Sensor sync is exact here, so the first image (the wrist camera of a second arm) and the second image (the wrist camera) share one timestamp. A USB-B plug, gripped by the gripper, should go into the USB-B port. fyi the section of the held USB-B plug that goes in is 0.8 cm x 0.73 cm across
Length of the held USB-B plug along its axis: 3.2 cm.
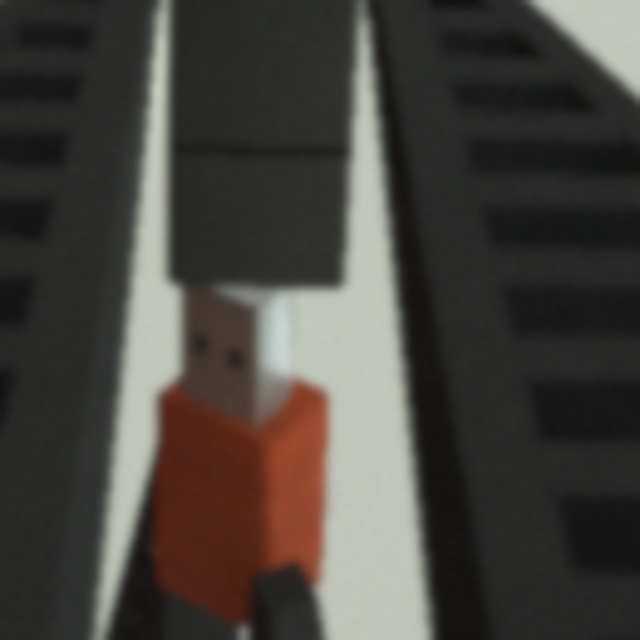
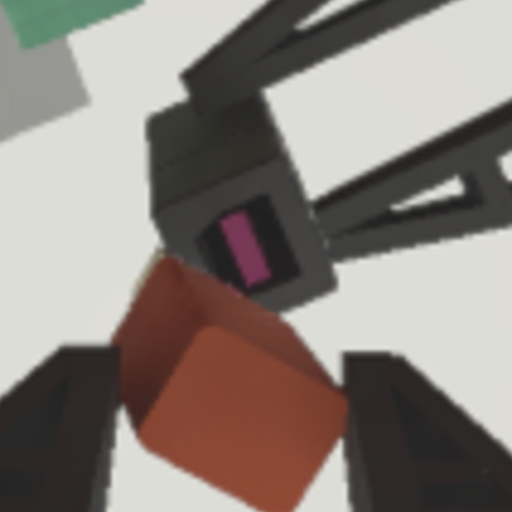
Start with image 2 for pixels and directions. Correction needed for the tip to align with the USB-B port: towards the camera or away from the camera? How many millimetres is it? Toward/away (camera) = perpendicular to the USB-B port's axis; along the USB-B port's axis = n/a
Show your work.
Image 2: tip at (175, 304), USB-B port at (245, 251)
Image 1: tip at (244, 273), USB-B port at (256, 237)
Let g be the gap along the axis, d the offset away from image 2's camera, and s the offset to the right in image 2
s ≈ -6.7 mm
In image 2 it looks 3.0 mm out along the axis: 0.28 g + 0.96 d + 0.07 s = 3.0
In image 1 it looks 3.0 mm out along the axis: 0.77 g - 0.17 d + 0.61 s = 3.0
Solving: g = 9.4 mm, d = 0.9 mm
Final answer: 0.9 mm towards

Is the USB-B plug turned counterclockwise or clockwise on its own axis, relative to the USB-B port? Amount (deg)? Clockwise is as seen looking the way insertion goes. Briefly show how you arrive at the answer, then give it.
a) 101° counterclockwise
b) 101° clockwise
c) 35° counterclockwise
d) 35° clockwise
Across its tip, its midline runs from (153, 341) to (198, 267)
Matched to the USB-B port, that would run from (136, 323) to (215, 285)
So it's rolled about 35° counterclockwise
Final answer: c

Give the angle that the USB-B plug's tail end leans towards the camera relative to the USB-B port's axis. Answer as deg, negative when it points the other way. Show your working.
Tip at (175, 304)
30 mm back along its center line: (240, 413)
If it were straight, that would be at (187, 436)
The difference has a component of 12.3 px towards the camera
At about 13.63 px/mm, that's 12.3 / 13.63 = 0.9 mm
Its tail end leans asin(0.9 / 30) = 2° that way, so its tip points away from the camera
Final answer: 2

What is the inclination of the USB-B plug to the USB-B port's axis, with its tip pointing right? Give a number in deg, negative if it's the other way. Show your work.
Tip at (175, 304)
30 mm back along its center line: (240, 413)
If it were straight, that would be at (187, 436)
The difference has a component of 55.4 px right
At about 14.48 px/mm, that's 55.4 / 14.48 = 3.8 mm
Its tail end leans asin(3.8 / 30) = 7° that way, so its tip points left
Final answer: -7
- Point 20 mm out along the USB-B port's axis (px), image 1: (252, 424)
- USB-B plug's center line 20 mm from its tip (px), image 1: (241, 467)
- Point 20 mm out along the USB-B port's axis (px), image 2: (261, 321)
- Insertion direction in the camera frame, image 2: [-0.02, -0.33, 0.95]
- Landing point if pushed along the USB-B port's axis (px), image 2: (172, 272)
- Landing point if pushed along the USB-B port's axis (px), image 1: (246, 184)

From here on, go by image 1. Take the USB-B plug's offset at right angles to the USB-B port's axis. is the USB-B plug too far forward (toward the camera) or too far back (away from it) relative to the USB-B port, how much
too far back, 6.7 mm

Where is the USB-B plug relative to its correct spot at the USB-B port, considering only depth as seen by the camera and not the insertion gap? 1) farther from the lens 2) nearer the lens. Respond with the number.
1
